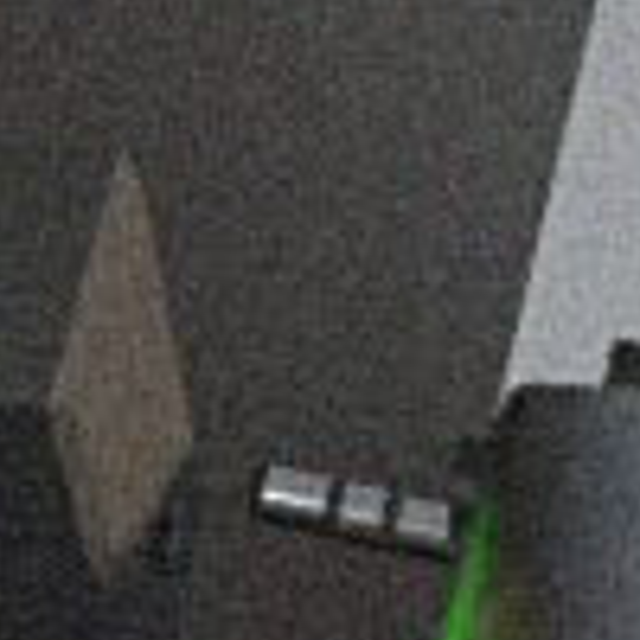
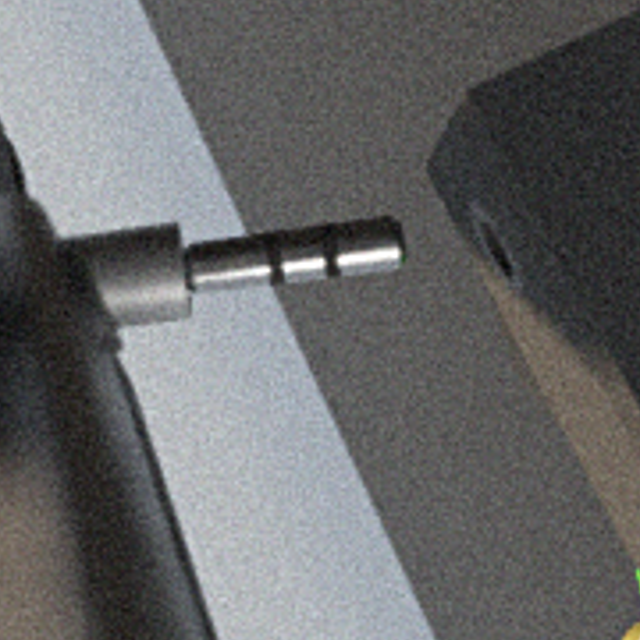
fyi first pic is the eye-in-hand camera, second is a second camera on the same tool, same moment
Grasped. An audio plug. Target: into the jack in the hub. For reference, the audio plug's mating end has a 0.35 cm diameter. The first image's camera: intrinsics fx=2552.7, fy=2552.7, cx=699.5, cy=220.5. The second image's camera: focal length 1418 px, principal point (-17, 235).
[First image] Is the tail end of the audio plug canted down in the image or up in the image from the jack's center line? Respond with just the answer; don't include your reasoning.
Down
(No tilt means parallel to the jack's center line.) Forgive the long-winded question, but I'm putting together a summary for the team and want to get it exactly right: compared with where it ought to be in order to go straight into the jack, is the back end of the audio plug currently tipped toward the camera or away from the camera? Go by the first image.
Away
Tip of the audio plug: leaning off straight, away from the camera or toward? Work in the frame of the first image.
Toward
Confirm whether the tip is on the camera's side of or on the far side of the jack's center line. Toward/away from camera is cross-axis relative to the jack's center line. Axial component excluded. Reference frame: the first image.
Far side
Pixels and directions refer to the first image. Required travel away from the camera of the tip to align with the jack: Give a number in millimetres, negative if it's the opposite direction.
-6.3
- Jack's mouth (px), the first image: (162, 542)
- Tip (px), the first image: (252, 490)
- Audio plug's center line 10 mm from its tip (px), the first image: (414, 527)
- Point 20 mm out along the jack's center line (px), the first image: (511, 566)
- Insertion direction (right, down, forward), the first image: [-1.00, -0.06, 0.02]
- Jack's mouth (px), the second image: (497, 249)
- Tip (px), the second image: (403, 240)
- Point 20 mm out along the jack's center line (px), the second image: (187, 388)
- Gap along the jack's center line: 3.7 mm
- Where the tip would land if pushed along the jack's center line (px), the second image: (456, 216)
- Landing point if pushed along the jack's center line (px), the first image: (191, 486)
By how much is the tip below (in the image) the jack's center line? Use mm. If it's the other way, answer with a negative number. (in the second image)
-2.8
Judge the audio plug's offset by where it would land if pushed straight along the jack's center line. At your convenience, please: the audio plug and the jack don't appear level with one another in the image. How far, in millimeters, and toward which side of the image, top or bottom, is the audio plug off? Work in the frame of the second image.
Toward the top, 2.8 mm
